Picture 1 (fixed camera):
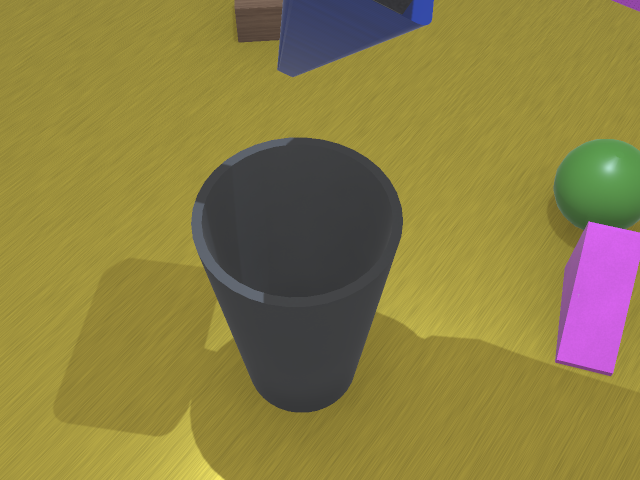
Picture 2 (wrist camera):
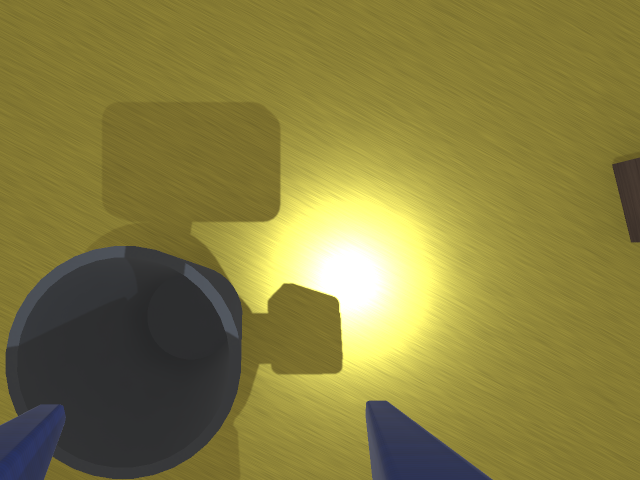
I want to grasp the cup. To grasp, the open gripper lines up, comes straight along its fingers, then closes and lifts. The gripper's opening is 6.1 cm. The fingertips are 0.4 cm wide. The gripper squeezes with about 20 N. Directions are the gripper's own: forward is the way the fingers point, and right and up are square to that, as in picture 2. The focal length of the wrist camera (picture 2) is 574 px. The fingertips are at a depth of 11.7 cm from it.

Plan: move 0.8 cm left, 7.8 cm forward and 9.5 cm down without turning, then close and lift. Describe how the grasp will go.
The fingers miss it, and close on air.

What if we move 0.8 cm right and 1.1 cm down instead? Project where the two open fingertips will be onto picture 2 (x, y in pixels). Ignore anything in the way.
(112, 453) and (400, 449)

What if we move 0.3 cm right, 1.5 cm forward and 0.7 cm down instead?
(109, 387) and (372, 385)

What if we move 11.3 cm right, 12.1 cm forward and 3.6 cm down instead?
(451, 277) and (592, 277)

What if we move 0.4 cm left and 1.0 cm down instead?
(51, 449) and (342, 445)
